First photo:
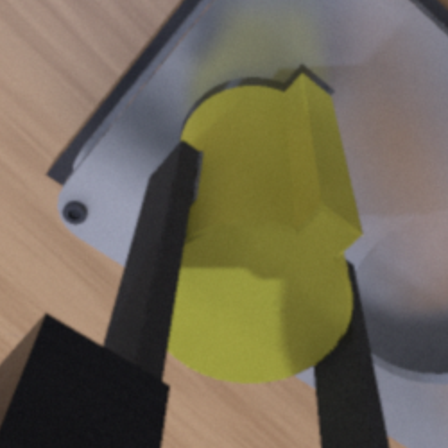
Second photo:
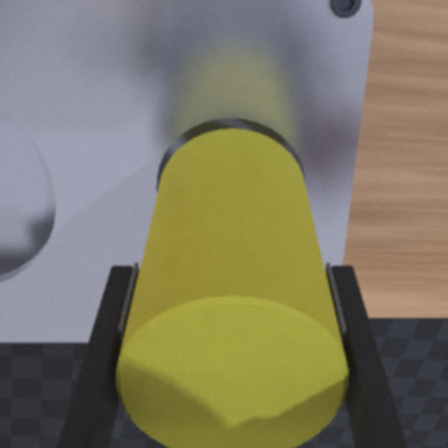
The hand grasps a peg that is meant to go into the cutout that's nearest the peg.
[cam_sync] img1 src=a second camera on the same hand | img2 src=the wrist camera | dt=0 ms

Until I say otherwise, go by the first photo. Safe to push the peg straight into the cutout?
Yes. It's lined up and straight, so guide it straight in.
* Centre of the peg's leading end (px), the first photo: (252, 153)
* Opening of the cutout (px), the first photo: (253, 147)
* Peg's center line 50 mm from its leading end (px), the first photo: (250, 300)
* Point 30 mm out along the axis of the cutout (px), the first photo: (252, 220)
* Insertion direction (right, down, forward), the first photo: [-0.02, -0.50, 0.87]
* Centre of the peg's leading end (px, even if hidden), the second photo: (232, 196)
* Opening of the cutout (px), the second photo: (231, 189)
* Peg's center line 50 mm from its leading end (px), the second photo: (232, 376)
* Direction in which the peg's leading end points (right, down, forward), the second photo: [-0.01, -0.54, 0.84]
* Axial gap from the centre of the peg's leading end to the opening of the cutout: 3.2 mm
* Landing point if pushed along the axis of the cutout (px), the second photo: (232, 189)
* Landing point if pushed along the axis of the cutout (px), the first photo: (252, 146)
